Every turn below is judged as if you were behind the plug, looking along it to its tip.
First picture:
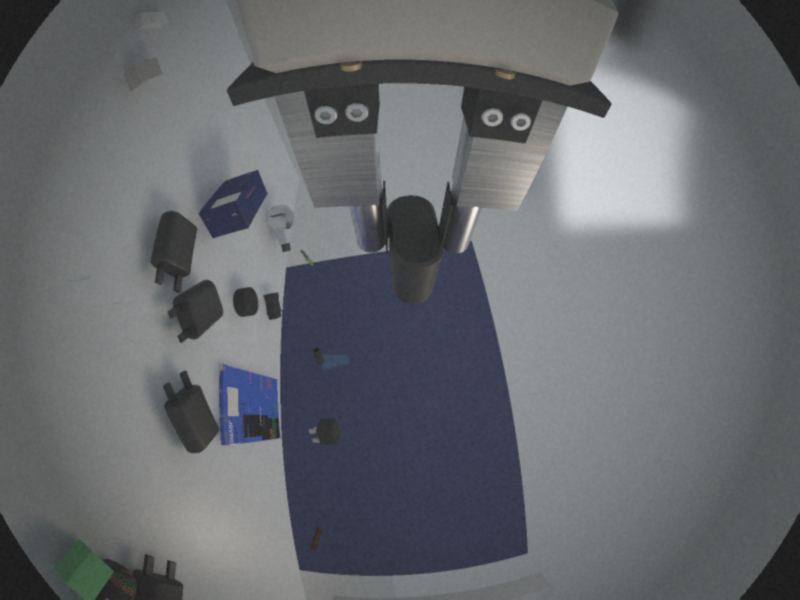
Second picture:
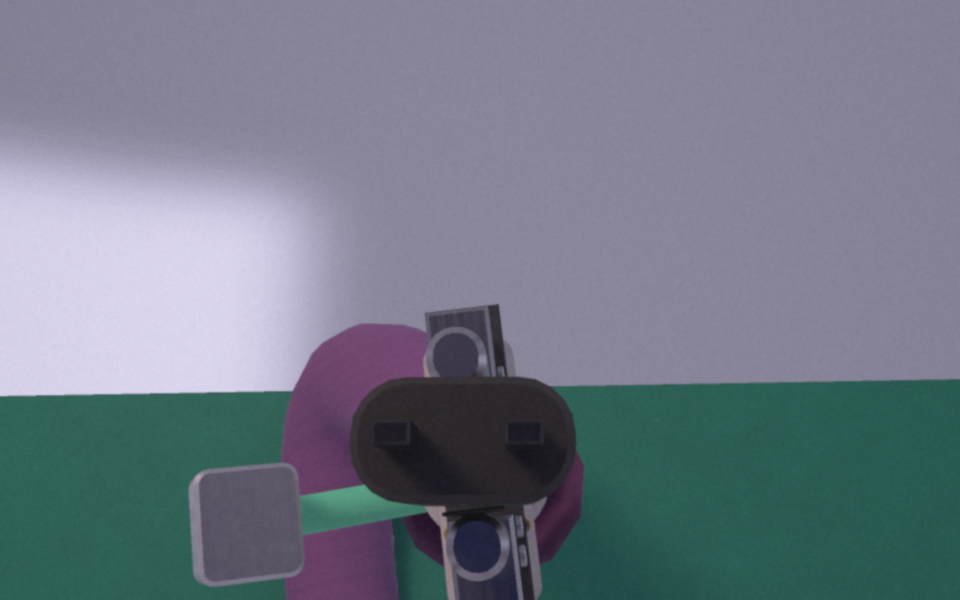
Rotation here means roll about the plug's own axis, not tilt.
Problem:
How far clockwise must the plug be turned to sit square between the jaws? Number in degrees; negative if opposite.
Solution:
7
